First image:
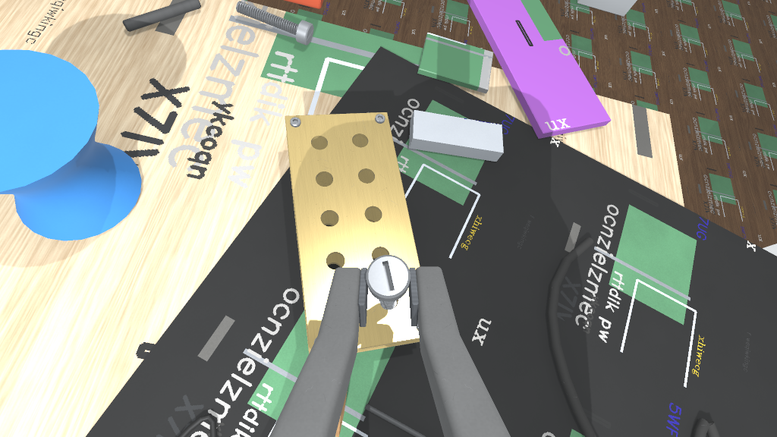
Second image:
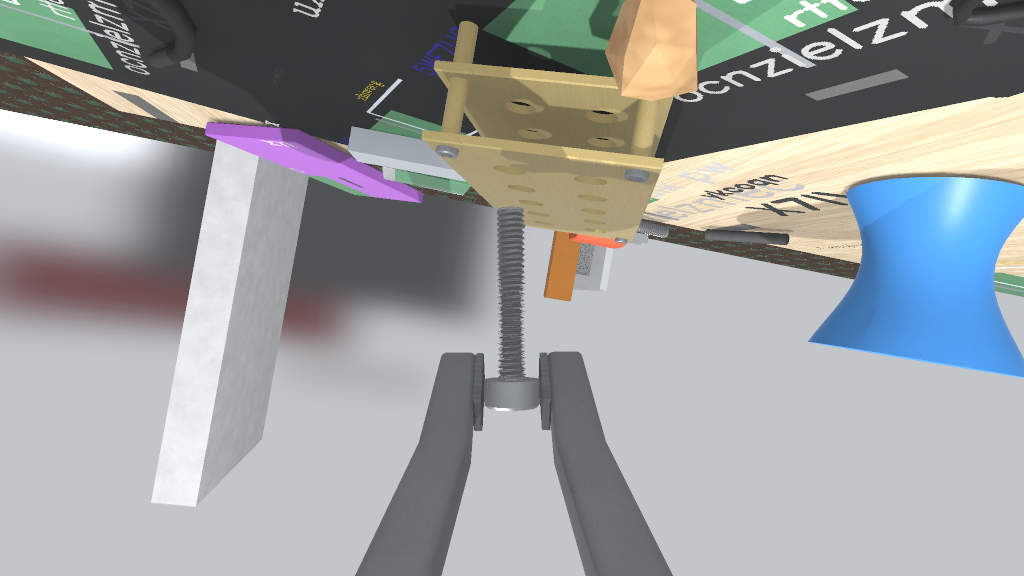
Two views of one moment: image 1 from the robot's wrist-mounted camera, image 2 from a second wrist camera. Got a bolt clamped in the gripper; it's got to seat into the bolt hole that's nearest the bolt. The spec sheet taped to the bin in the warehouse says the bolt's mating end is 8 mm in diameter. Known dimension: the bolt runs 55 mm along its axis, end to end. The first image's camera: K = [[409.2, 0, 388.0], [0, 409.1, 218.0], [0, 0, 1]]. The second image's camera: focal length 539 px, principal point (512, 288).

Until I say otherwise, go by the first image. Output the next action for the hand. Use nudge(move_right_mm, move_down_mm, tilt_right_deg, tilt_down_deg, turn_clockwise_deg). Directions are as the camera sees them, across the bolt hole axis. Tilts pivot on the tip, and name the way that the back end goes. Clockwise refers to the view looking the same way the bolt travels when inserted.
nudge(2.3, -3.2, 10, -3, 0)
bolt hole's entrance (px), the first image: (388, 300)
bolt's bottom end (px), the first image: (388, 301)
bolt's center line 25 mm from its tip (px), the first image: (388, 291)
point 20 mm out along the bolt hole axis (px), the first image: (396, 290)
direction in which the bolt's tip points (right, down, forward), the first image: [0.00, 0.35, 0.94]
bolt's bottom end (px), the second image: (510, 209)
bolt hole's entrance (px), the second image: (509, 170)
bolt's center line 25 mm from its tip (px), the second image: (511, 298)
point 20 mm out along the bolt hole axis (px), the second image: (497, 238)
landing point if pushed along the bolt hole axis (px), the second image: (517, 168)
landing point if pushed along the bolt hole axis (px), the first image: (384, 306)
